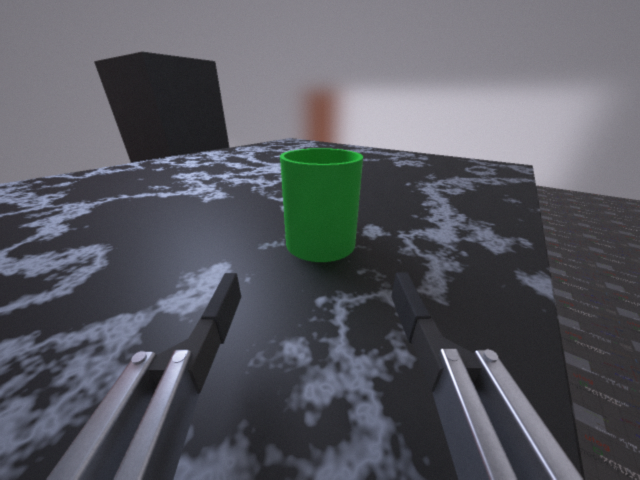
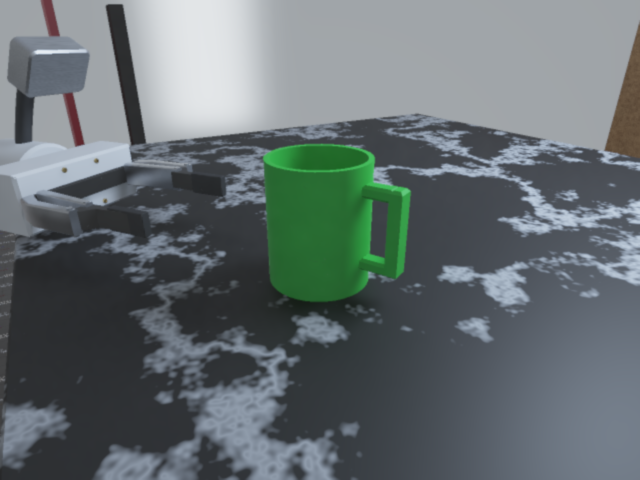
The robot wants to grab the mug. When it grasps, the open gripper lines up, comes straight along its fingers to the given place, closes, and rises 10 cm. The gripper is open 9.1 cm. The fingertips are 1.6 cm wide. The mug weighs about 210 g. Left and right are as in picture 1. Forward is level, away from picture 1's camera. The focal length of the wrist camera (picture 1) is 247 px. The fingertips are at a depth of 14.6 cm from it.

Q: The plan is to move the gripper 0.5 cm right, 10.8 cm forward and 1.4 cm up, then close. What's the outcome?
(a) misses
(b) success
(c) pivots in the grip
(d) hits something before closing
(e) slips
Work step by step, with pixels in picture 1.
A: Open fingertips: (275, 199) and (371, 199)
Their height above the table: 5.3 cm
Way in: clear.
The fingers overlap it by 2.7 cm from their tips.
Width at the pads: 7.0 cm
Once gripped, the pads press on it about 10° from head-on.
Weight: about 210 g
Center of mass: (322, 206)
The pads can hold that.
Answer: b
